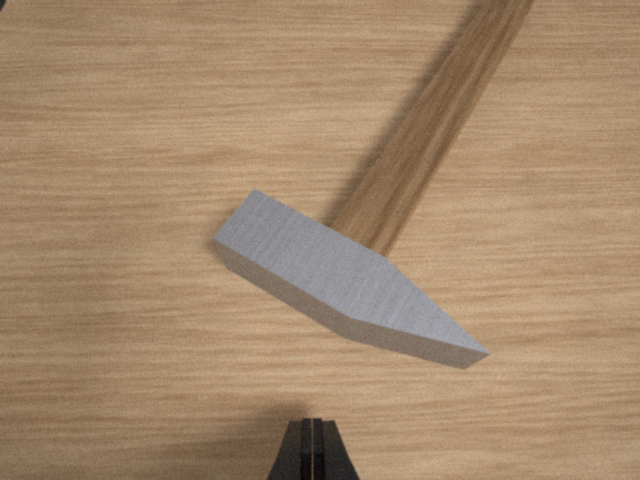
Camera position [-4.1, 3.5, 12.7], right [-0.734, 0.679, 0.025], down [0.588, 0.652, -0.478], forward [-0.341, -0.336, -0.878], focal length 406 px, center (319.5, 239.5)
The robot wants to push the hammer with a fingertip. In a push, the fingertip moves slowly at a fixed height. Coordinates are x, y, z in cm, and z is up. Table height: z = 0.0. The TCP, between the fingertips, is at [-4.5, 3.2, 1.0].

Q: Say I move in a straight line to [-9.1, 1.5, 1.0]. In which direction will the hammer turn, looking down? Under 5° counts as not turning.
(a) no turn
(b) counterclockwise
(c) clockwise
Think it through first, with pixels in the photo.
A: The push goes from [311, 438] to [384, 281].
In the photo, it goes mostly up.
The center of mass is at [344, 251].
The push's line passes right of the center of mass.
Pushing up, right of the center of mass, turns it counterclockwise.
Answer: b

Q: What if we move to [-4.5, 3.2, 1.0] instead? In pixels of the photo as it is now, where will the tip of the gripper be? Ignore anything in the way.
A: [311, 438]

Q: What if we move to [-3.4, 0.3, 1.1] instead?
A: [210, 383]

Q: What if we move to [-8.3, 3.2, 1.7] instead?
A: [414, 332]
